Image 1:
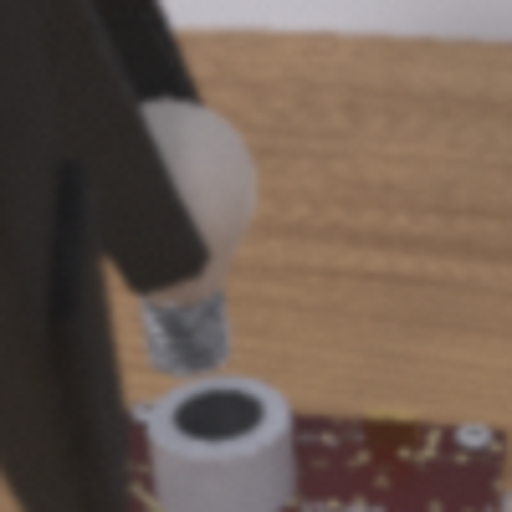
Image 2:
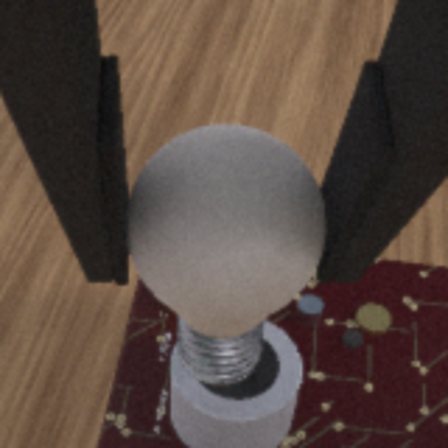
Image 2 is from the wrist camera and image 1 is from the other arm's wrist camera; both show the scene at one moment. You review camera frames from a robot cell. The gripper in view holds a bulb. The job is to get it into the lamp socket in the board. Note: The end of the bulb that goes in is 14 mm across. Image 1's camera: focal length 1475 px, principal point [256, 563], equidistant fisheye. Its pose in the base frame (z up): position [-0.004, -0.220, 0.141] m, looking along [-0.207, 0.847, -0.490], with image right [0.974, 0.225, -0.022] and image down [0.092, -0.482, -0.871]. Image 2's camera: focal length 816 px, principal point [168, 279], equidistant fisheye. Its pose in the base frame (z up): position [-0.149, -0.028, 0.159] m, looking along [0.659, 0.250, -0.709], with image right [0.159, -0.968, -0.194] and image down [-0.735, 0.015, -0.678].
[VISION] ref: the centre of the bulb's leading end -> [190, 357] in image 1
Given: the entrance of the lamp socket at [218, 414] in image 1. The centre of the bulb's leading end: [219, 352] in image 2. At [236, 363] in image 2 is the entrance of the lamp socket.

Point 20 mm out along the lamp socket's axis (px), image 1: [208, 311]
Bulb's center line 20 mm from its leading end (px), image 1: [175, 250]
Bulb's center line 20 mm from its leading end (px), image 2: [223, 274]
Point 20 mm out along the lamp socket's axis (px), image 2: [244, 290]
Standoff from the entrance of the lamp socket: 0.90 cm
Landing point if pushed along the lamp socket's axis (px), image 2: [216, 383]
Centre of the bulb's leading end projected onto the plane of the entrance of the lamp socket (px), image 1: [195, 402]

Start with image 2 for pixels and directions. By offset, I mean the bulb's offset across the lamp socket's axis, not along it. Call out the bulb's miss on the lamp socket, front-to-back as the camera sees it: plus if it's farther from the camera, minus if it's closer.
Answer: -4.7 mm

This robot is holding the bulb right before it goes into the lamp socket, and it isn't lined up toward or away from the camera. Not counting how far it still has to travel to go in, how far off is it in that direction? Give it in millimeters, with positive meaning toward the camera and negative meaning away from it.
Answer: +4.7 mm

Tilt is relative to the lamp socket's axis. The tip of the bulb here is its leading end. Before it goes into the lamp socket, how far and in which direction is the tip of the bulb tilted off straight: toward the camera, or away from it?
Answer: 2° away from the camera

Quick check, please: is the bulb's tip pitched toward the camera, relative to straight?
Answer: No

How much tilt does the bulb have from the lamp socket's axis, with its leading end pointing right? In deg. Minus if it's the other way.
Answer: 1

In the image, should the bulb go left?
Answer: No

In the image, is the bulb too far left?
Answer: Yes

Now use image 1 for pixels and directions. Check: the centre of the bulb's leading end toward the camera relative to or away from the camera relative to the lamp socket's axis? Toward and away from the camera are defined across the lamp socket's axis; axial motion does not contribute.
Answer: Away

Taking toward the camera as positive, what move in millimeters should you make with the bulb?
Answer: 4.3 mm

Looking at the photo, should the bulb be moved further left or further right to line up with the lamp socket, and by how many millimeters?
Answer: Further right, 3.7 mm

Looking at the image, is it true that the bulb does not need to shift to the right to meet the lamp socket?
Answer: No
